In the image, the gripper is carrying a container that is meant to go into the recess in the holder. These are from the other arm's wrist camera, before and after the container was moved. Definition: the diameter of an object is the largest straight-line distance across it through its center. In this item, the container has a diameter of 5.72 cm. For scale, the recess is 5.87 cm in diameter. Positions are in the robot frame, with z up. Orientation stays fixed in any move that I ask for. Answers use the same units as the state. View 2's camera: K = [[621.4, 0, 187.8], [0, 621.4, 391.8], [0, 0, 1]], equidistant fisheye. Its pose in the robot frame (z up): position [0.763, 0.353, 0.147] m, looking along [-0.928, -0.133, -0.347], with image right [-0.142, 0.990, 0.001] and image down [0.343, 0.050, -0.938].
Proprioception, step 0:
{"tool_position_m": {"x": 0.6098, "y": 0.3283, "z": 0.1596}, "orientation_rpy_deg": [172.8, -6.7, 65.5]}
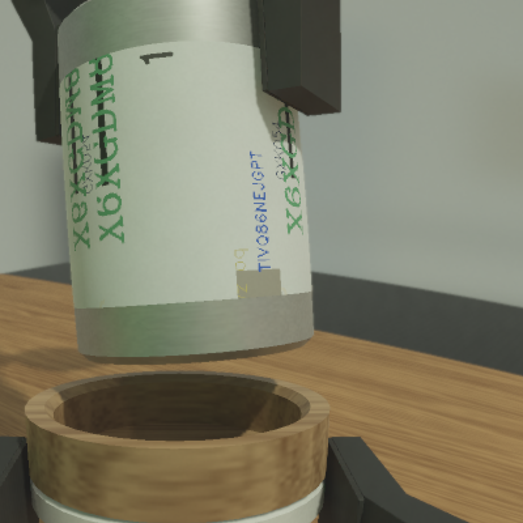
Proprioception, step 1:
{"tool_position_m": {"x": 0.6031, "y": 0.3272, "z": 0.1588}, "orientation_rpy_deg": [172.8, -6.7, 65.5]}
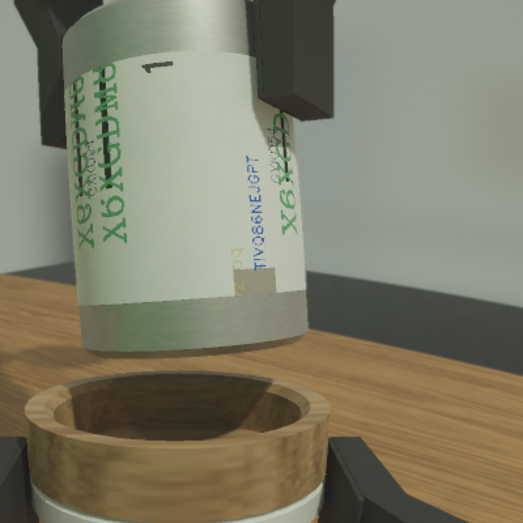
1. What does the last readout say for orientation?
[172.8, -6.7, 65.5]

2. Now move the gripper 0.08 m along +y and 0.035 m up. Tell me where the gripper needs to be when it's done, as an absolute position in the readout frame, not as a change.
{"x": 0.6031, "y": 0.4072, "z": 0.1938}
